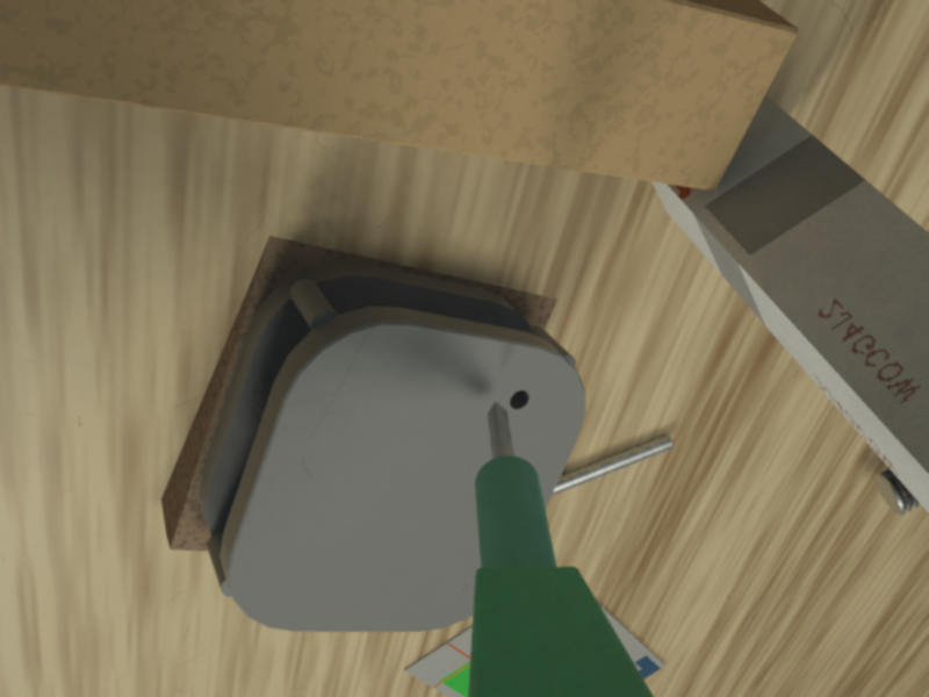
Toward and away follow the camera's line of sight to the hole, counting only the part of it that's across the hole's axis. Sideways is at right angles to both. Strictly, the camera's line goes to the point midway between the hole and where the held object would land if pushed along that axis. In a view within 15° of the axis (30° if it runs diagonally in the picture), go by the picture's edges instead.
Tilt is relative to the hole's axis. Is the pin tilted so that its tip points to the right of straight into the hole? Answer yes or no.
yes

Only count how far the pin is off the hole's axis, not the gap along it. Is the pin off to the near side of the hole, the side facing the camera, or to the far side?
near

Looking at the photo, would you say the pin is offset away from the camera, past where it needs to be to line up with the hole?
No

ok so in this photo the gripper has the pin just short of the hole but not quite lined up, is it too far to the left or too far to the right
too far to the left

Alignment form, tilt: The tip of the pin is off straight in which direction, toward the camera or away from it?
The tip is off straight by 20° away from the camera.

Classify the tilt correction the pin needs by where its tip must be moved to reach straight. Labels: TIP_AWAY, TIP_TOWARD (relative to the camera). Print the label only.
TIP_TOWARD

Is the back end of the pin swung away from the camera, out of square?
No
